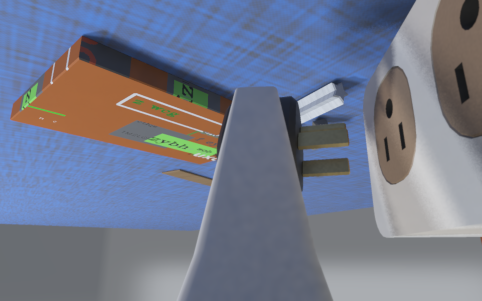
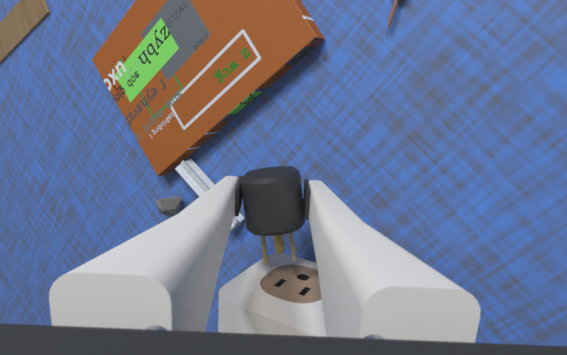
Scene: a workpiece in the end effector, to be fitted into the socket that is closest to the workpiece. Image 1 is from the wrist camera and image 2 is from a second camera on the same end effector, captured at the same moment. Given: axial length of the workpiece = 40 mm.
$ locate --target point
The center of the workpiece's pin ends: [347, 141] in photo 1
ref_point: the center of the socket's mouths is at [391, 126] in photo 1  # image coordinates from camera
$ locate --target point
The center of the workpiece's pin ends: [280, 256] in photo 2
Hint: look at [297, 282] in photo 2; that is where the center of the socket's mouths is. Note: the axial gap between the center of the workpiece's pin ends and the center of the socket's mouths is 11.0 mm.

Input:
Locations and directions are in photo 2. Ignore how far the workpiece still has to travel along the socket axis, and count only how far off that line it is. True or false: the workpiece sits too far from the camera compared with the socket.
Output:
True
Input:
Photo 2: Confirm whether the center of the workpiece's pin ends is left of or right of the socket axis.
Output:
left
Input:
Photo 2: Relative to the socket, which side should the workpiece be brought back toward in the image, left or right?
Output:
Right
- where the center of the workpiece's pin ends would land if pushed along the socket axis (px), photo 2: [278, 277]
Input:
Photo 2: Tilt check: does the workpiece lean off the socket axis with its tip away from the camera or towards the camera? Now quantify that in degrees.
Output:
towards, 5°
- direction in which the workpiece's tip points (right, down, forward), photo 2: [0.11, 0.98, 0.16]
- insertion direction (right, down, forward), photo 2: [-0.05, 0.96, 0.26]
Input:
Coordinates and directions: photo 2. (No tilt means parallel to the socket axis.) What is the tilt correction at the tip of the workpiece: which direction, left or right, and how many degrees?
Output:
Left, 10°
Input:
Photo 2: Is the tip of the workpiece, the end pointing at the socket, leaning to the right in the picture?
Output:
Yes
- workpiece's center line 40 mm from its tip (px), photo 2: [270, 172]
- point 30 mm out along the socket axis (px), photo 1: [290, 129]
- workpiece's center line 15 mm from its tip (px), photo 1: [301, 144]
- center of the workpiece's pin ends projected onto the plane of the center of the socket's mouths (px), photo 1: [382, 140]
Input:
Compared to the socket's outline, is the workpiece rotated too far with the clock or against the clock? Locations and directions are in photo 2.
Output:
against
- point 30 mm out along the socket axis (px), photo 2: [301, 221]
